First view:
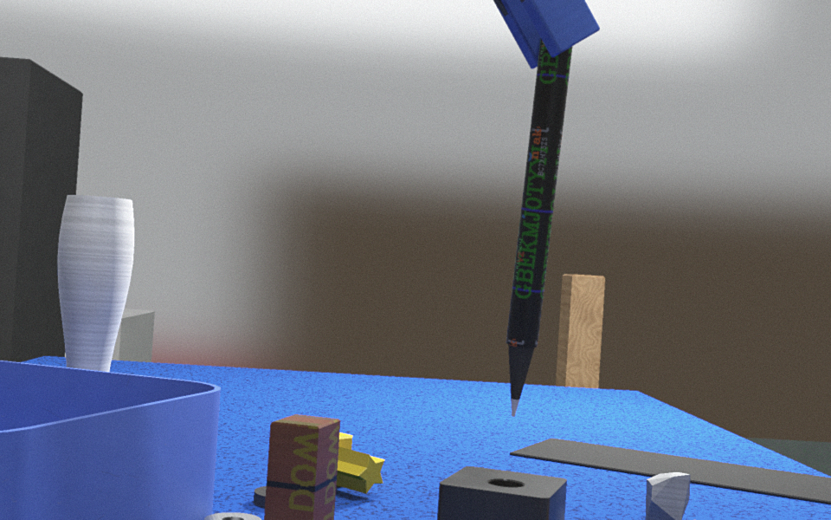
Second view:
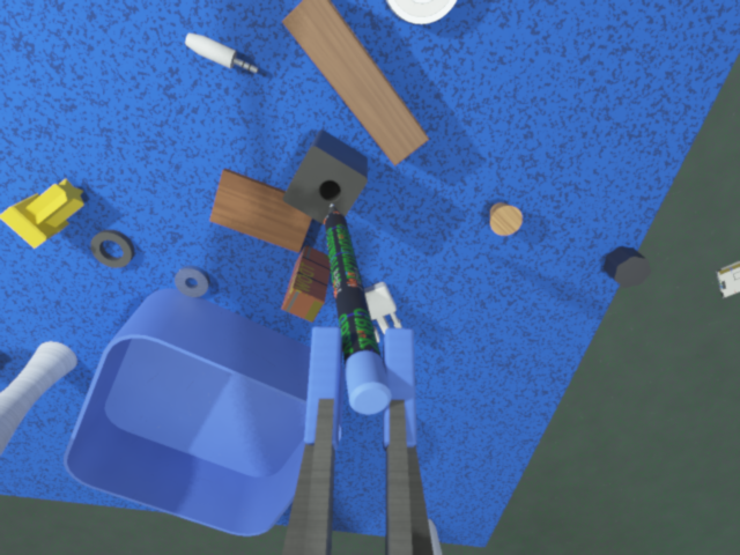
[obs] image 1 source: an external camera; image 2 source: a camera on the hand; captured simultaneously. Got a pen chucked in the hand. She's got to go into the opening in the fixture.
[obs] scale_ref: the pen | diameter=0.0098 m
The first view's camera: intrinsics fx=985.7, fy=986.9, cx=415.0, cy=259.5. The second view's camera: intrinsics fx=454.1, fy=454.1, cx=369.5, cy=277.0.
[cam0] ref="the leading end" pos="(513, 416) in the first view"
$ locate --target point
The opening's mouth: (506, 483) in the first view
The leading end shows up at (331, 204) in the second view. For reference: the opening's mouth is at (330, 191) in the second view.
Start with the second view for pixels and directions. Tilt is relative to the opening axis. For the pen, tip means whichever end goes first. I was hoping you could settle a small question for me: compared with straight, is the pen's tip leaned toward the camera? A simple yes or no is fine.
No
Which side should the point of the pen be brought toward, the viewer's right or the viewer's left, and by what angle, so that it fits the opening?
The viewer's right, 7.6°
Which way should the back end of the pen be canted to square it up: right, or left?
It should be canted left.
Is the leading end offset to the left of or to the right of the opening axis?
right
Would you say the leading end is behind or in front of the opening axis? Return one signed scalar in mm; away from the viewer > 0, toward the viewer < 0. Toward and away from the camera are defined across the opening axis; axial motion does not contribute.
-1
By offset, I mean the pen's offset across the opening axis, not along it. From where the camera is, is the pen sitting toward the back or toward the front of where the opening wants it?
front
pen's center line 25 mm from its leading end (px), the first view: (522, 339)
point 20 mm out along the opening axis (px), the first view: (510, 420)
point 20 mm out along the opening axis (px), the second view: (327, 203)
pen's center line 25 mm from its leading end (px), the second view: (335, 223)
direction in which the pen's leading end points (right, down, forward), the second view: [-0.14, -0.47, 0.87]
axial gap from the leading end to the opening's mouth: 22 mm
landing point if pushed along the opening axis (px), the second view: (334, 190)
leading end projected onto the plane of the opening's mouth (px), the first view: (508, 484)
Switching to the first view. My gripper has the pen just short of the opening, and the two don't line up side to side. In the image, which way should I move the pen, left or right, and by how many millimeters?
Left, 1 mm
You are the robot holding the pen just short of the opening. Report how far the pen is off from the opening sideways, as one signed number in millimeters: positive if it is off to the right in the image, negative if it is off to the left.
+1 mm
